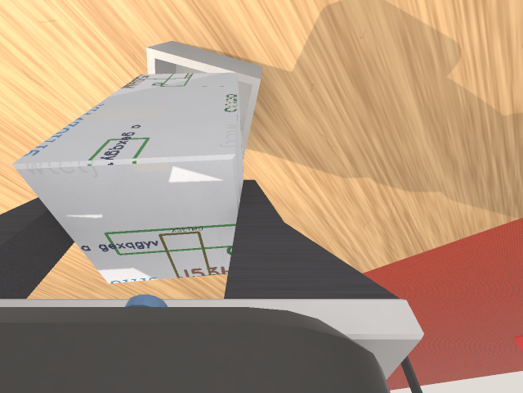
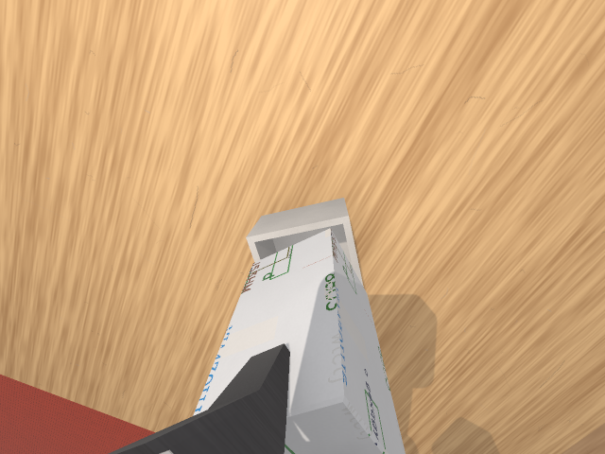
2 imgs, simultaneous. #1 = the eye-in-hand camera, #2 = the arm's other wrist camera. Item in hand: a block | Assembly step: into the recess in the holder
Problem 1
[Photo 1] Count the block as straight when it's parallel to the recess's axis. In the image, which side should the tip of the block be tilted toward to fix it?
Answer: Right

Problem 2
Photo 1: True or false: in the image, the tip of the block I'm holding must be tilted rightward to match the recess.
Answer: True

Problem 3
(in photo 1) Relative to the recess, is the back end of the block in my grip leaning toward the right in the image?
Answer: Yes

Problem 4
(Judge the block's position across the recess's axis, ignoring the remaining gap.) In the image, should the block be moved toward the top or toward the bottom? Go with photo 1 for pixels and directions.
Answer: Bottom

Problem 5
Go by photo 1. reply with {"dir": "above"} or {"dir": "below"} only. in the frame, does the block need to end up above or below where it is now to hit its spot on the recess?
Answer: {"dir": "below"}

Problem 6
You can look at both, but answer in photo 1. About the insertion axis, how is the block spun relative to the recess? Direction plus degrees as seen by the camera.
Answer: CCW 14°
